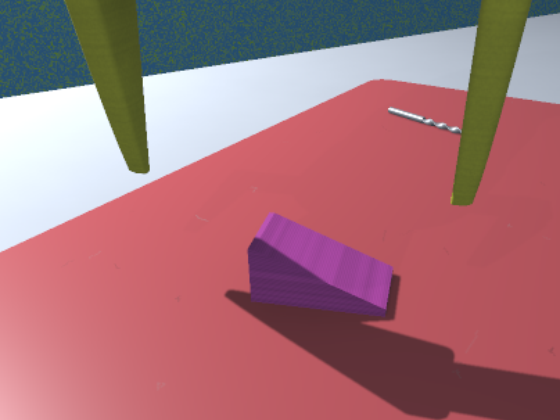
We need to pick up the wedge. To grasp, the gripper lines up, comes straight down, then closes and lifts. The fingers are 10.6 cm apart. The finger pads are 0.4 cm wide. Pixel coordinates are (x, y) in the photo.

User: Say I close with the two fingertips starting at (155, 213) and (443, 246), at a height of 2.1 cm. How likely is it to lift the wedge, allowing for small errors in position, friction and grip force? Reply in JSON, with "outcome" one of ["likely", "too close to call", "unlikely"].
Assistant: {"outcome": "unlikely"}
